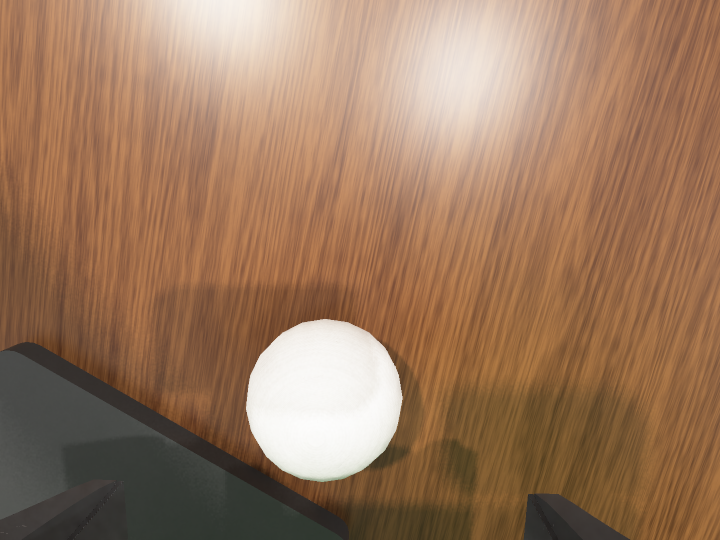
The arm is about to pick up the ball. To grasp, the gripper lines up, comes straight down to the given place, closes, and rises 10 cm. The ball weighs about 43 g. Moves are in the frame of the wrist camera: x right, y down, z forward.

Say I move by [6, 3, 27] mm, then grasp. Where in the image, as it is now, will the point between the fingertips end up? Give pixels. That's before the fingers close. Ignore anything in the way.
[349, 477]

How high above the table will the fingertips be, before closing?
34 mm

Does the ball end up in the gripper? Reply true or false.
false

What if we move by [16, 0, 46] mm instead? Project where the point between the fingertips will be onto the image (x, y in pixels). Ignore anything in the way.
[378, 445]
